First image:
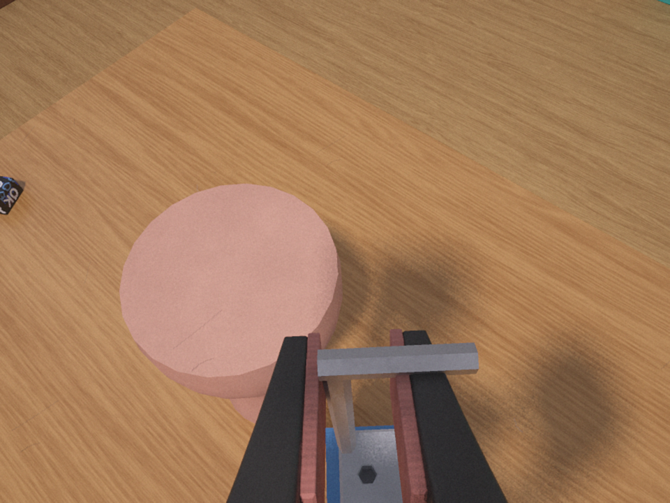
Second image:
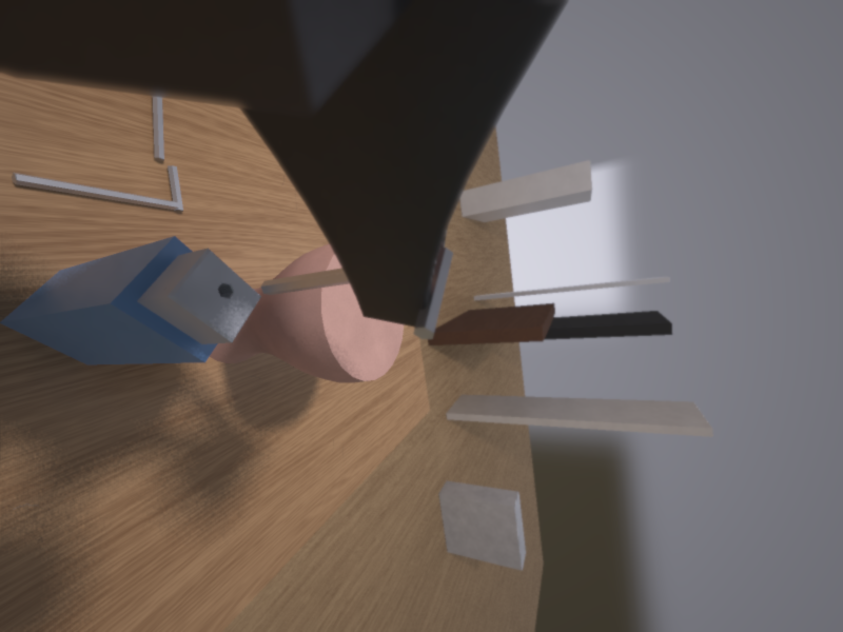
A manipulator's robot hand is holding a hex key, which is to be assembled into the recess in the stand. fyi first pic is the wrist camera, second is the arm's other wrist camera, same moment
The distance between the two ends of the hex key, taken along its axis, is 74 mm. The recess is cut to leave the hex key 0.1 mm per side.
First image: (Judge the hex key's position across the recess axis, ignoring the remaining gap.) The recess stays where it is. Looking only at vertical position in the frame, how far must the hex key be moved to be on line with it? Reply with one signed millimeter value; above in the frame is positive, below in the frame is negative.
-6.5 mm
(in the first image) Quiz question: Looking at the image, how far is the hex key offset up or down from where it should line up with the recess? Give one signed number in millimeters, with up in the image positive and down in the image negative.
+6.5 mm
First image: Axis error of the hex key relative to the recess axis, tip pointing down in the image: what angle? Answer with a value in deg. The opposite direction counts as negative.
0
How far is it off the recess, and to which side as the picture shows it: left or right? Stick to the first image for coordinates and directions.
5.9 mm to the left
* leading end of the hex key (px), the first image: (347, 445)
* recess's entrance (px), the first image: (367, 474)
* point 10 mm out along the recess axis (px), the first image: (367, 469)
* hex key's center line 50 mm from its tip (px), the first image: (339, 398)
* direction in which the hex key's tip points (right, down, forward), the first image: [0.05, 0.51, 0.86]
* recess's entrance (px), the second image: (226, 290)
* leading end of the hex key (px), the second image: (266, 288)
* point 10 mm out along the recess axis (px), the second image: (244, 287)
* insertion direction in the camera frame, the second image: [-0.90, 0.07, 0.44]
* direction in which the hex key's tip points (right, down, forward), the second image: [-0.90, 0.07, 0.44]
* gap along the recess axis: 10.6 mm
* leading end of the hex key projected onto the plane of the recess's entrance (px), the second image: (247, 291)
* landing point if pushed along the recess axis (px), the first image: (348, 451)
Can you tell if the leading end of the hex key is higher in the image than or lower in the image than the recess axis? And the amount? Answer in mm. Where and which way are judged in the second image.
lower, 1.4 mm
